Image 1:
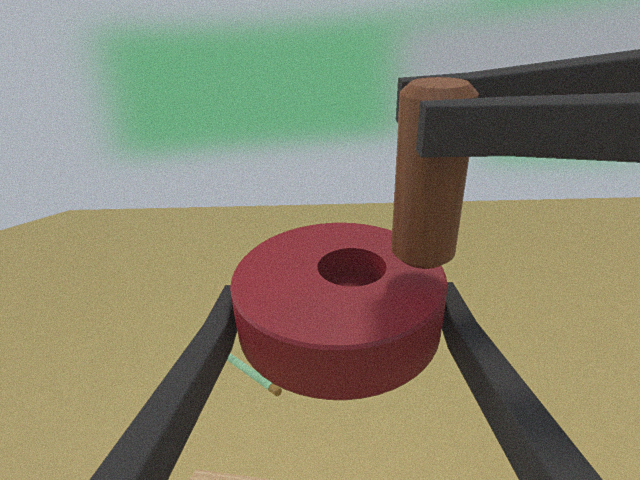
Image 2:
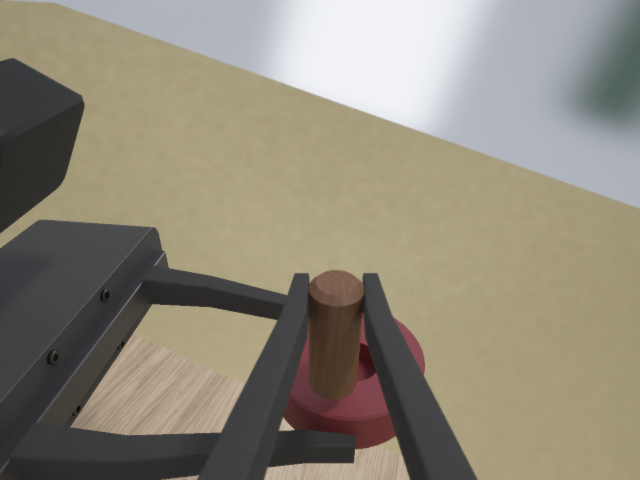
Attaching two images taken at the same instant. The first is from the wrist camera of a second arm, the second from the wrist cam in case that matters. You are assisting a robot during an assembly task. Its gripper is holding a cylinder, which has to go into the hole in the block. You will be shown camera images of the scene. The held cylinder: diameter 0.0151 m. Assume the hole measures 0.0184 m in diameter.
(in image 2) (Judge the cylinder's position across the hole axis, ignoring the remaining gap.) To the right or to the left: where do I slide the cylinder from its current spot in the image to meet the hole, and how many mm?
To the right, 7 mm
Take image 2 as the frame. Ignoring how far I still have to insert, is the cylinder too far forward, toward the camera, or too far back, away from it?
It's too far forward.
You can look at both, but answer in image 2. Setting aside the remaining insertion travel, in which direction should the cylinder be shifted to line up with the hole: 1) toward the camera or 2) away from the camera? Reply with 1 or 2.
2
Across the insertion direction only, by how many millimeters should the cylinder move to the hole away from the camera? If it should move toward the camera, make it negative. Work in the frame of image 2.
+17 mm
